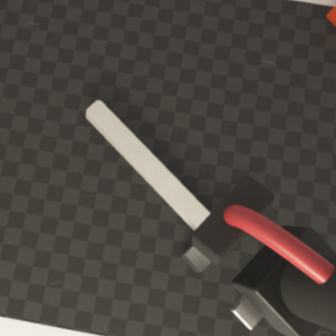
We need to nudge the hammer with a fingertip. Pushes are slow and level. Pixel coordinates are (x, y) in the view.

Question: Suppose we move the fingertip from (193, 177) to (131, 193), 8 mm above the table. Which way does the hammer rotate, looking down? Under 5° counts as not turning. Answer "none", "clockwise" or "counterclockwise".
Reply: counterclockwise
